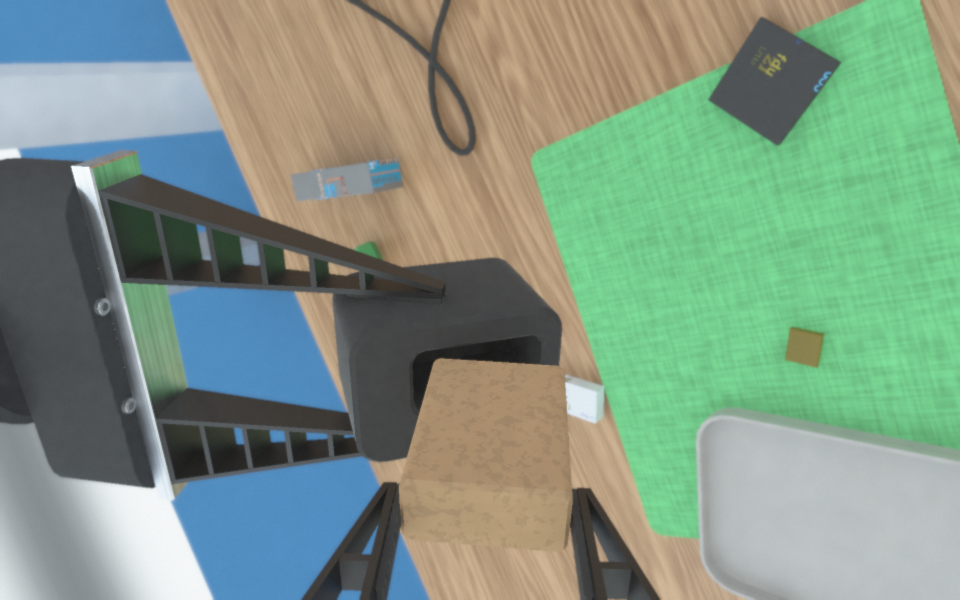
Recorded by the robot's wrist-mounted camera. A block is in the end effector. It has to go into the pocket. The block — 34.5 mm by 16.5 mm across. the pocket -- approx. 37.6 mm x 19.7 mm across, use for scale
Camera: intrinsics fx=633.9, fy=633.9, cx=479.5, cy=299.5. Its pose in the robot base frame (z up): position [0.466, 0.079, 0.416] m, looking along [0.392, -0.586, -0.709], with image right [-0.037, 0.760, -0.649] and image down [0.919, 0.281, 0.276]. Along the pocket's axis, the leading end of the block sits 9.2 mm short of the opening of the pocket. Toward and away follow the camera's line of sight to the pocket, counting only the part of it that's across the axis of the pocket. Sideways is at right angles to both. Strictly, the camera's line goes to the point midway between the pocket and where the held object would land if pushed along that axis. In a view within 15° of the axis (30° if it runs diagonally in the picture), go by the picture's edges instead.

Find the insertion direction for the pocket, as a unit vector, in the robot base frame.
[-0.04, -0.86, -0.52]
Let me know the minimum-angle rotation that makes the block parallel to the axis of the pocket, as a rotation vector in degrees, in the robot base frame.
[-23, 0, 2]
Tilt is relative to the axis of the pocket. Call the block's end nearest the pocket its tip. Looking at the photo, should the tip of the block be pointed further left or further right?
It should be pointed further left.
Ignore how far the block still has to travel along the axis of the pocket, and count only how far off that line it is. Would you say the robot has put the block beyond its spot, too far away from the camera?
No
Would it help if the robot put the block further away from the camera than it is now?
Yes
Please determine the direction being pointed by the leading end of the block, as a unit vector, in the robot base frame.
[-0.06, -0.58, -0.81]
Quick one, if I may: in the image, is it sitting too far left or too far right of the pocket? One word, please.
right
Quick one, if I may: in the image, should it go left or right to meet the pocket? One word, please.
left
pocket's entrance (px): [480, 375]
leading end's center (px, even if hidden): [498, 386]
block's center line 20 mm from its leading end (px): [493, 434]
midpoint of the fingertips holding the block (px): [486, 493]
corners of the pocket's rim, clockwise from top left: [413, 355], [544, 335], [540, 394], [415, 416]
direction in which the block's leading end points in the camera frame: [0.09, -0.44, 0.89]
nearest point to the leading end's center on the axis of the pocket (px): [490, 393]
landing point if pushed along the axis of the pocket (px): [486, 369]
